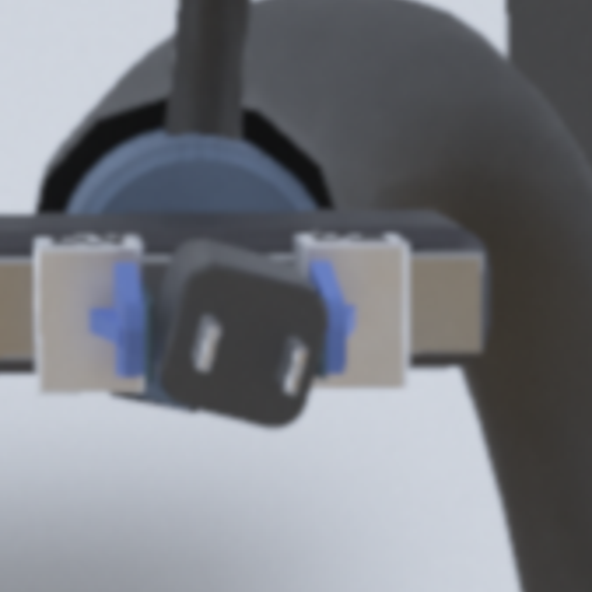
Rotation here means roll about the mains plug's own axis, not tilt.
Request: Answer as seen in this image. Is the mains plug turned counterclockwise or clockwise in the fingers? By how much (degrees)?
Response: clockwise, 16°
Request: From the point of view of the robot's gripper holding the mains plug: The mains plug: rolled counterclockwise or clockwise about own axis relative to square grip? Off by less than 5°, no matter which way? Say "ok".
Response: counterclockwise
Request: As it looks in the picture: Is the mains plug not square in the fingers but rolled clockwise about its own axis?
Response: yes
